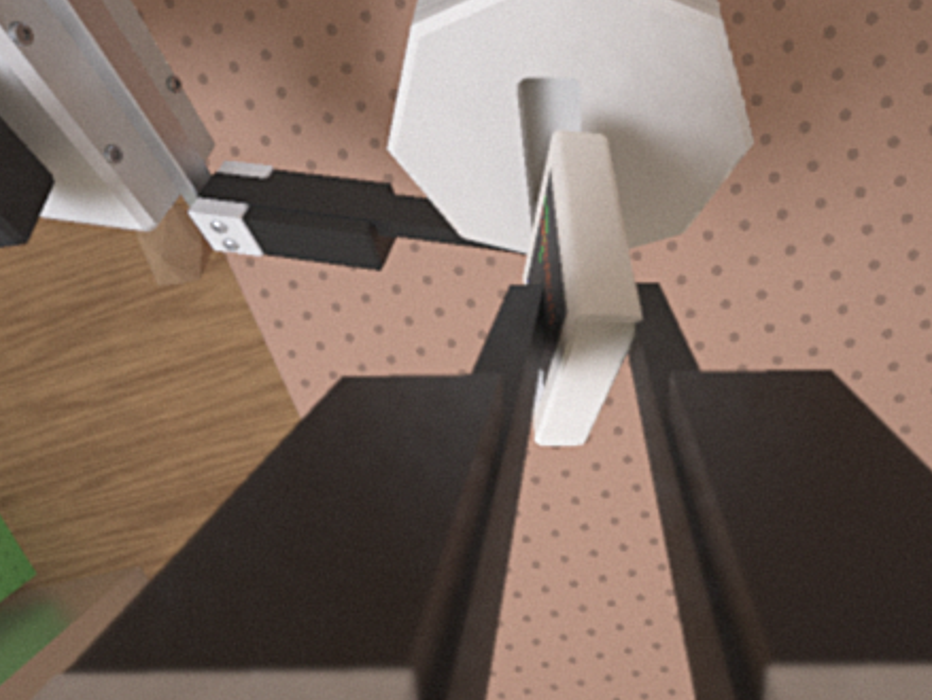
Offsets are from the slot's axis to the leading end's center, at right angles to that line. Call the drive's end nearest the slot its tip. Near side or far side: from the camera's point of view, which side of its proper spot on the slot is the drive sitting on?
Far side
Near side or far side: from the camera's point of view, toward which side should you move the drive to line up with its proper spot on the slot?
Near side
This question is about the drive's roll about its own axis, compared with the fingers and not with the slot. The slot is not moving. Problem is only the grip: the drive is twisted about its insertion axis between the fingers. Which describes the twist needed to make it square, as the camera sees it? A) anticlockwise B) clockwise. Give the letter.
A
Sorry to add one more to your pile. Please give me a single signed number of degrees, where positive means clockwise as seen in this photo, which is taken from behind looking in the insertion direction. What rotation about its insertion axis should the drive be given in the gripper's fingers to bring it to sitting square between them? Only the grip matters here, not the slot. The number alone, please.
-12
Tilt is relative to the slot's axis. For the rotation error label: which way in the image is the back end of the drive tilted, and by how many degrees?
Right, 6°
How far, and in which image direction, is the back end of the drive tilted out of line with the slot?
6° to the right
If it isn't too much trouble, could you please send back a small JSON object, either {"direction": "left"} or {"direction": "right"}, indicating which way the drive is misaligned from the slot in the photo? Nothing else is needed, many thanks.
{"direction": "right"}
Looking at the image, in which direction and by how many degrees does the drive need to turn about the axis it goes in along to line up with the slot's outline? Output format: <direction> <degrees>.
counterclockwise 12
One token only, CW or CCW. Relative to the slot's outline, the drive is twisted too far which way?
CW
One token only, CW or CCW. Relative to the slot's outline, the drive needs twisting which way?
CCW
